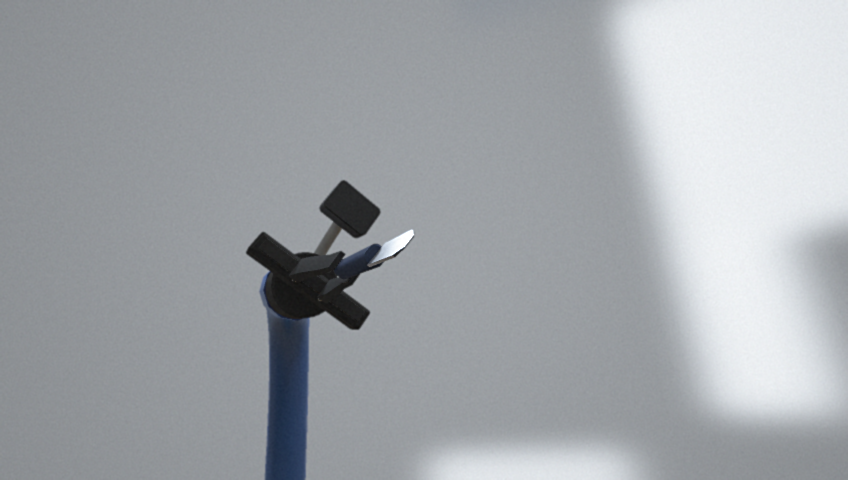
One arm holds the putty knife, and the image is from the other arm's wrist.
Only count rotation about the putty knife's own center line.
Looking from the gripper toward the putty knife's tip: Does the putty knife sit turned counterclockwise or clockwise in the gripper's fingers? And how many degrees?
counterclockwise, 4 deg
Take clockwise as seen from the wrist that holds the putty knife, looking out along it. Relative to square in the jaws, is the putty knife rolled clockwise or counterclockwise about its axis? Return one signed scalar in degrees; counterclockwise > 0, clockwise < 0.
4
